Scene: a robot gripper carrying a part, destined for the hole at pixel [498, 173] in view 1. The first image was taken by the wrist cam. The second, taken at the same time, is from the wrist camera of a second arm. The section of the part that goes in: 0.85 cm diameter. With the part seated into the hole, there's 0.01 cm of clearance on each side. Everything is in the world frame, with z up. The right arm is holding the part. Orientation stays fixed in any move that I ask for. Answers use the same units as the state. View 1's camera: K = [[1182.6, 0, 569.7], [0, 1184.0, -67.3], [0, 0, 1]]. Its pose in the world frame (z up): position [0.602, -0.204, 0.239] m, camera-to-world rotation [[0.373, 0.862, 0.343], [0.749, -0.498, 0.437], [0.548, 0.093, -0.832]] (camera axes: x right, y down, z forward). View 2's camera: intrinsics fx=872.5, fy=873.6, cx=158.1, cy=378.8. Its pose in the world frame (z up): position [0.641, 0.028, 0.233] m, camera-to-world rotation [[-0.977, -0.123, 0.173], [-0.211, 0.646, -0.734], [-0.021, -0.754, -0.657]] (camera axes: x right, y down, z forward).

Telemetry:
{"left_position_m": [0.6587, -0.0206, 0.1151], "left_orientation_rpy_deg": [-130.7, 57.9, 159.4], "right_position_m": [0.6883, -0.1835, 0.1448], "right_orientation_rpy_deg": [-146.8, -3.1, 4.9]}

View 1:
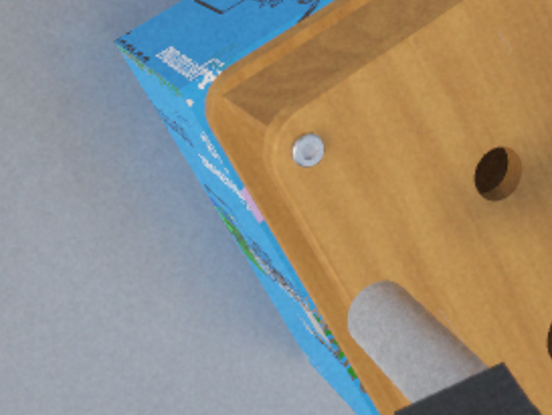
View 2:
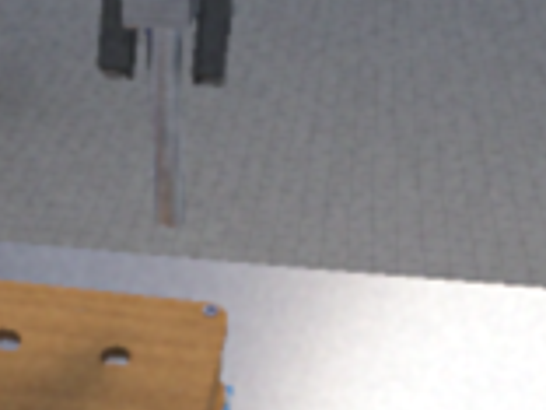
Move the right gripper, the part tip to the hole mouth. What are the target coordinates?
[0.6977, -0.1524, 0.1197]
